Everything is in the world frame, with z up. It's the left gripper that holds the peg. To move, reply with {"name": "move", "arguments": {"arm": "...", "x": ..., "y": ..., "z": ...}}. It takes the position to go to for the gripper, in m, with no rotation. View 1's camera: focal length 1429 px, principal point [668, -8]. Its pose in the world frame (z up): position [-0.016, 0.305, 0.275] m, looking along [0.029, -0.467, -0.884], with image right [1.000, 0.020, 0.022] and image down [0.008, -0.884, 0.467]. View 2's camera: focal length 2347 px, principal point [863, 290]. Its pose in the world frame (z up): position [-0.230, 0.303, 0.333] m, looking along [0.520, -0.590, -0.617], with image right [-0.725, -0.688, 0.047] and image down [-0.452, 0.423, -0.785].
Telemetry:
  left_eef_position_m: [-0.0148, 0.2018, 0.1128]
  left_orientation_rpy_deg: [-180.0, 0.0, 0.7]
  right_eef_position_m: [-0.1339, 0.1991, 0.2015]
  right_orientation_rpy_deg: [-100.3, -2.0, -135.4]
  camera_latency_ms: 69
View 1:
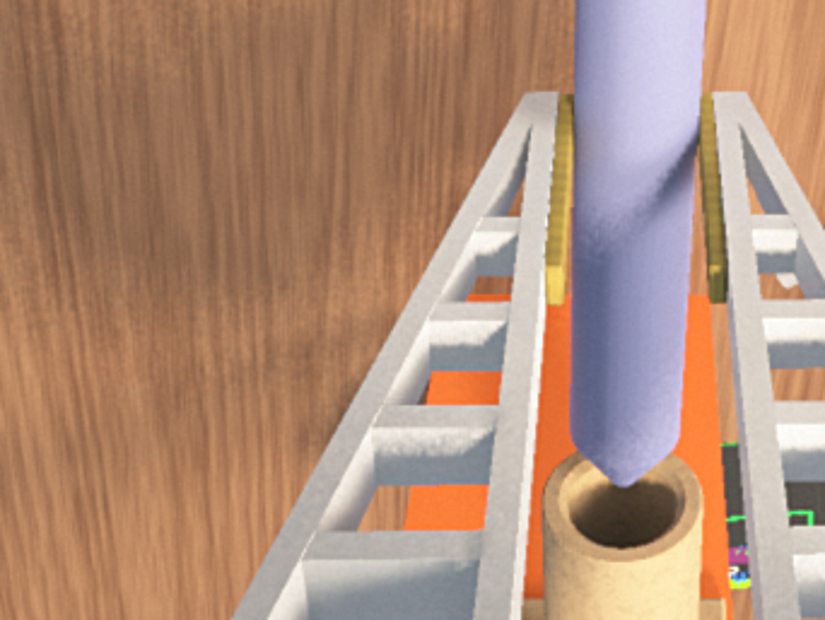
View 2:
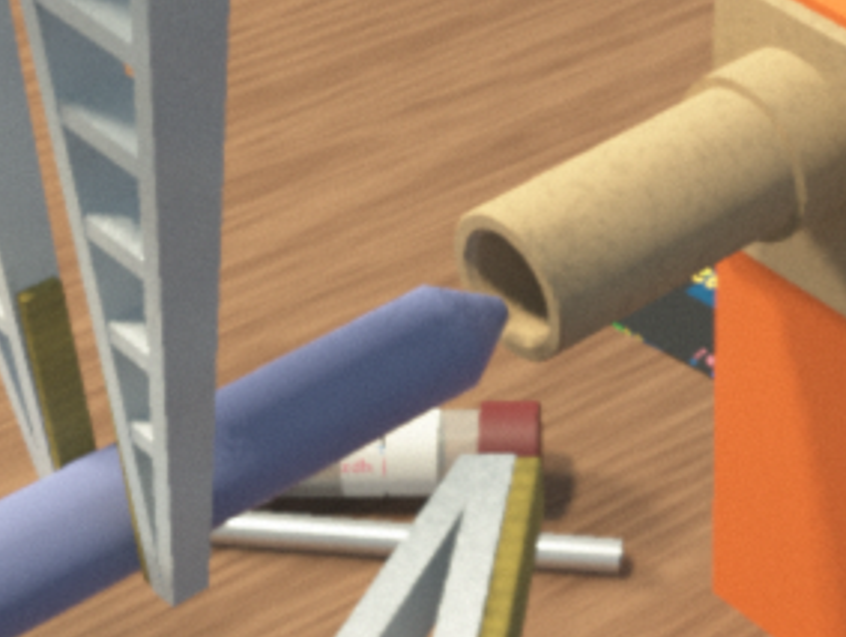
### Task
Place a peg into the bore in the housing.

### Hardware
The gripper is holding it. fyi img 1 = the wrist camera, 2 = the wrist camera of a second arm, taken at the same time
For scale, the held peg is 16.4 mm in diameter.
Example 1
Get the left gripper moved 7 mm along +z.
{"name": "move", "arguments": {"arm": "left", "x": -0.0148, "y": 0.2018, "z": 0.1198}}
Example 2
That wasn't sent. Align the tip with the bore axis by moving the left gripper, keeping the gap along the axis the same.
{"name": "move", "arguments": {"arm": "left", "x": -0.0148, "y": 0.2018, "z": 0.1161}}
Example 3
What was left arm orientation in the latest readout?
[-180.0, 0.0, 0.7]
